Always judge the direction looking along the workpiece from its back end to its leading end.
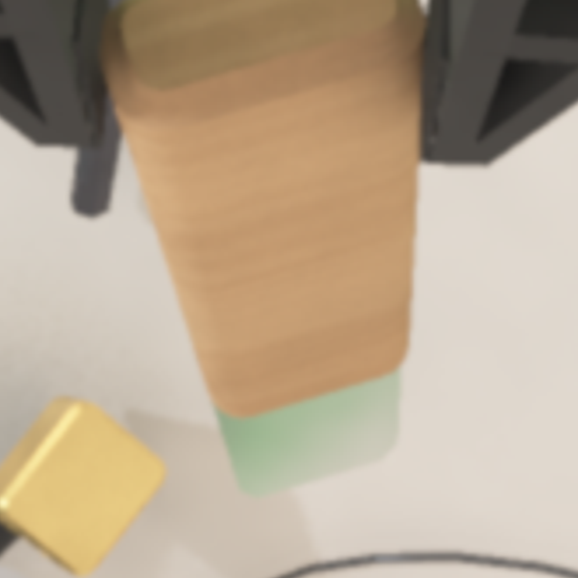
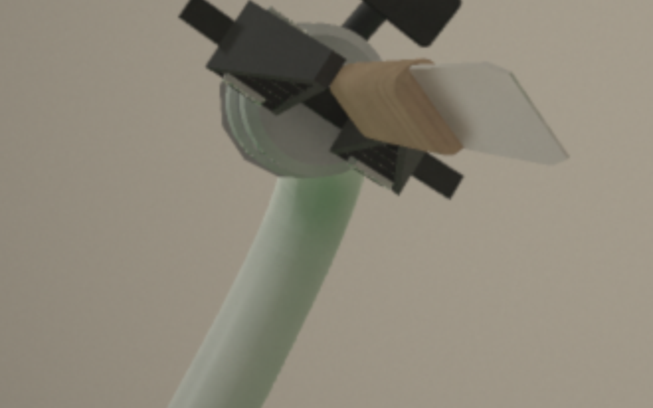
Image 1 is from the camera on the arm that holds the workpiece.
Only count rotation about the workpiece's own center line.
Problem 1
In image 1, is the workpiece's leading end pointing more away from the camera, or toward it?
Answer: Away
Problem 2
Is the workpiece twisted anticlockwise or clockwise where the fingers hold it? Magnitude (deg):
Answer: Anticlockwise, 20°
